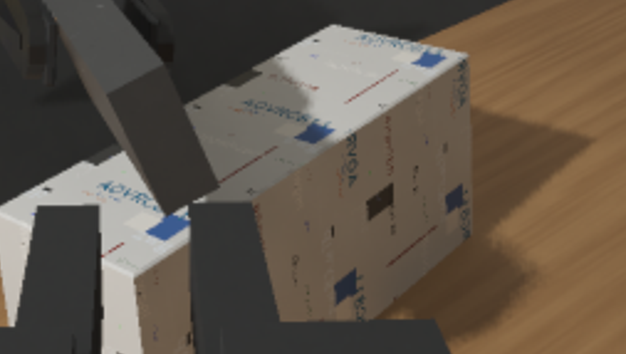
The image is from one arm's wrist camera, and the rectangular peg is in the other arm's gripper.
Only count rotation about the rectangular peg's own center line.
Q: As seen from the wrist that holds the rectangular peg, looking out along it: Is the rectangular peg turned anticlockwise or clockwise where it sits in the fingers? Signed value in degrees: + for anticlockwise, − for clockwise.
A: -28
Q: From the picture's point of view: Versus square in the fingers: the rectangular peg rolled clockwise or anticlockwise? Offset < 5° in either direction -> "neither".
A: Anticlockwise
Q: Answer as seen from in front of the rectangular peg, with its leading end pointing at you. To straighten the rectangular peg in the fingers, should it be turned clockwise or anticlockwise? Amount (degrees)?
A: 28° clockwise
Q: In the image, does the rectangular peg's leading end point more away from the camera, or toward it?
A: Toward
